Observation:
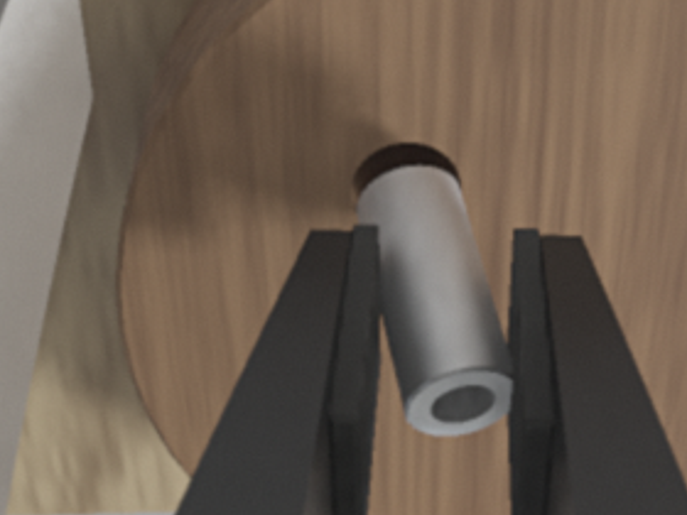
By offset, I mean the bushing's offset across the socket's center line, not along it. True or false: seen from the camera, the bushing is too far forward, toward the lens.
True
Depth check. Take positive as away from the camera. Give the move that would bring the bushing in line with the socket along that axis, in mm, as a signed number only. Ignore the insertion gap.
+1
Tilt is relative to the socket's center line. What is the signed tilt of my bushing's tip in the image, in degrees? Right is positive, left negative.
-5°
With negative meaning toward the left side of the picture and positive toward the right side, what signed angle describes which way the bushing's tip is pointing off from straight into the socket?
-5°
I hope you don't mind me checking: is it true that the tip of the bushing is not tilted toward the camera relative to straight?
No
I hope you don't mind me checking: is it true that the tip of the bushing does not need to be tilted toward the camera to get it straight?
Yes
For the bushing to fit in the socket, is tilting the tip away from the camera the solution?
Yes
